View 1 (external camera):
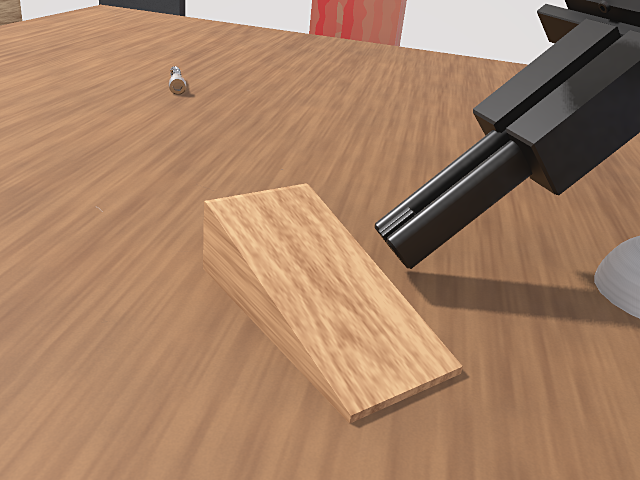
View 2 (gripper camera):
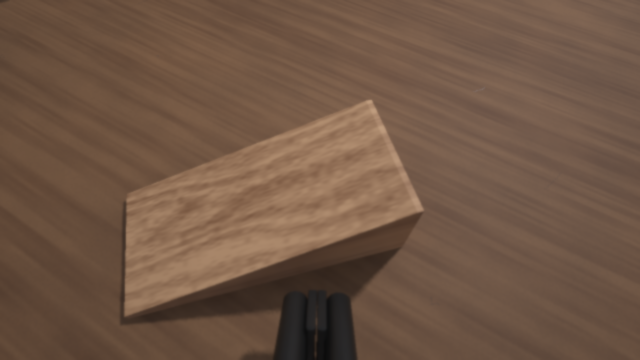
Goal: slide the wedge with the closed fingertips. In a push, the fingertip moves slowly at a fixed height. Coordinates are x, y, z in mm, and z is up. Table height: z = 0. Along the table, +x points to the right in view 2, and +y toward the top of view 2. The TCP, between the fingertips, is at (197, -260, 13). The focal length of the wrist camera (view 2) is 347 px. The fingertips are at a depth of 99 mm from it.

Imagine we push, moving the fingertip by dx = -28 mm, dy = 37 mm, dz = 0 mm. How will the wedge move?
It slides, and turns clockwise by about 35° (seen from above).

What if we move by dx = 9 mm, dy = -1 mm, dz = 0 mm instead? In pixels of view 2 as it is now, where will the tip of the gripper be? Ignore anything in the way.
(349, 319)
